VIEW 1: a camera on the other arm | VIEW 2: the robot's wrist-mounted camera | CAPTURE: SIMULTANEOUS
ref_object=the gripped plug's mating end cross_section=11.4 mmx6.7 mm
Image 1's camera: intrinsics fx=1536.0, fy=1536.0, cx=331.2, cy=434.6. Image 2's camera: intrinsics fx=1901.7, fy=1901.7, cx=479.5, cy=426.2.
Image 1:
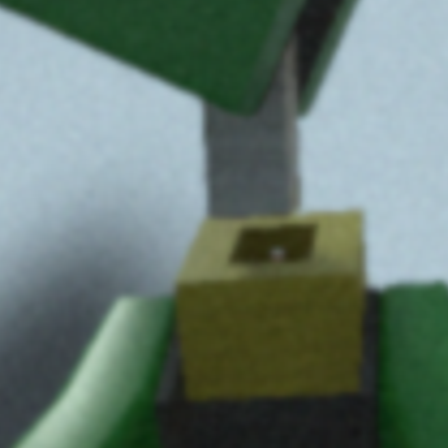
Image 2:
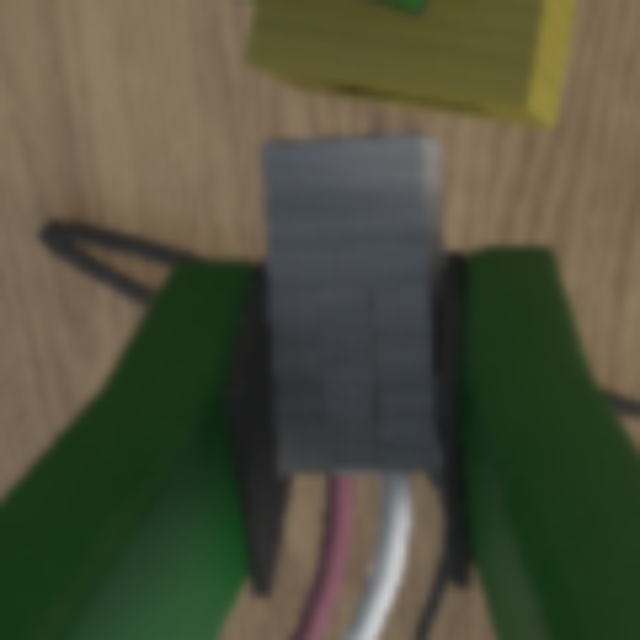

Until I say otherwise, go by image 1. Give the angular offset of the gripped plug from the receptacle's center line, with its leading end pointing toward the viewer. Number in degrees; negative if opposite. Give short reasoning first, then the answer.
If it were straight, the gripped plug would be seen about 75° from end-on
It's seen about 87° from end-on
Its tail end leans 87 - 75 = 12° away from the viewer, so its leading end points toward the viewer
So: 12
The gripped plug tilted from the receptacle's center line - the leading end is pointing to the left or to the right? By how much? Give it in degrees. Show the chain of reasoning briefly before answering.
Leading end at (256, 215)
10 mm back along its center line: (250, 93)
If it were straight, that would be at (245, 95)
The difference has a component of 5.1 px to the right
At about 12.16 px/mm, that's 5.1 / 12.16 = 0.4 mm
Its tail end leans asin(0.4 / 10) = 2° that way, so its leading end points to the left
So: 2 degrees left
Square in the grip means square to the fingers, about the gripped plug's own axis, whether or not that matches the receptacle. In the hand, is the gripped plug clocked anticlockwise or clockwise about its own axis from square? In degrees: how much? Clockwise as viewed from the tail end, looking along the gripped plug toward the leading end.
7 degrees anticlockwise
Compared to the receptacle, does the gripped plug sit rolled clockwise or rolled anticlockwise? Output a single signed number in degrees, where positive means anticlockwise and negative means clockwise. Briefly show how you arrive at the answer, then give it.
Across its leading end, its midline runs from (217, 216) to (296, 213)
Matched to the receptacle, that would run from (217, 216) to (296, 213)
So it's rolled about 0°
So: 0
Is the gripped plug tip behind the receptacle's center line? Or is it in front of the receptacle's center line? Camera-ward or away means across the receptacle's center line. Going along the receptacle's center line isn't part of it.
In front
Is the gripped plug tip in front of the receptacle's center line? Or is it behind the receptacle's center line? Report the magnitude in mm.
3.1 mm in front
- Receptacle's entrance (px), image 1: (274, 243)
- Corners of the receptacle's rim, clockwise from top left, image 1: (240, 227), (318, 222), (310, 261), (226, 265)
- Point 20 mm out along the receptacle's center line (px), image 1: (253, 7)
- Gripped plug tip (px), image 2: (351, 139)
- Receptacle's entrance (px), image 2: (406, 98)
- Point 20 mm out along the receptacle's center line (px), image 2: (360, 376)
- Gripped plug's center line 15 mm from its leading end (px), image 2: (362, 351)
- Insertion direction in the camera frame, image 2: [0.17, -0.98, -0.08]
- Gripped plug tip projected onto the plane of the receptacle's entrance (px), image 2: (359, 90)
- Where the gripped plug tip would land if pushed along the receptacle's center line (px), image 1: (260, 254)
